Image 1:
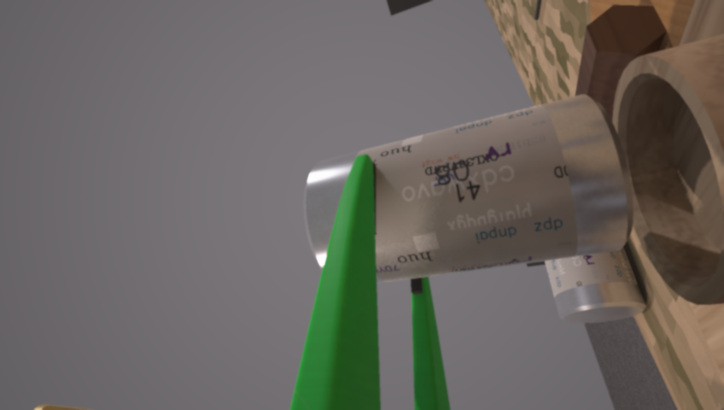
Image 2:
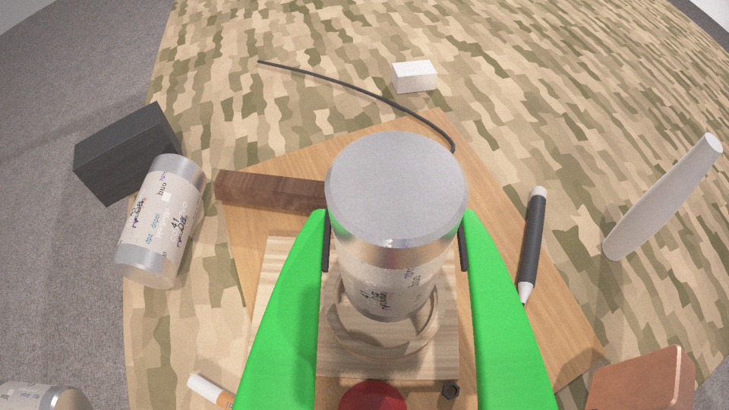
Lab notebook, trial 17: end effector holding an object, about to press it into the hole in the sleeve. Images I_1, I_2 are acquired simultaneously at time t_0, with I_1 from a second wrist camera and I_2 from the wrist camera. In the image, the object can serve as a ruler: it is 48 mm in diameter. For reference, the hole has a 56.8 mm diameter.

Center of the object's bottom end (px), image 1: (603, 171)
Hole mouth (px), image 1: (657, 179)
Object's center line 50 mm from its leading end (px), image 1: (439, 202)
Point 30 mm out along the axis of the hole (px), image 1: (545, 199)
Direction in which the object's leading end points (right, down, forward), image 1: [0.93, -0.20, -0.32]
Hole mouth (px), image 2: (385, 297)
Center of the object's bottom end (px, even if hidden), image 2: (388, 280)
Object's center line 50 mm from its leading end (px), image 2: (392, 238)
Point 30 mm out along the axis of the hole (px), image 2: (387, 278)
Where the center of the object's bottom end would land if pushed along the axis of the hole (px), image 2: (387, 288)
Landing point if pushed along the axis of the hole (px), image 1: (651, 161)
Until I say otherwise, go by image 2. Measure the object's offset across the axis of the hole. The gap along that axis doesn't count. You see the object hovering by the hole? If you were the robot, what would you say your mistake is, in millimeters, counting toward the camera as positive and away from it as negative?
-5.6 mm
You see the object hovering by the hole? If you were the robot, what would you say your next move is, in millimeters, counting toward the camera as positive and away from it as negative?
+5.6 mm
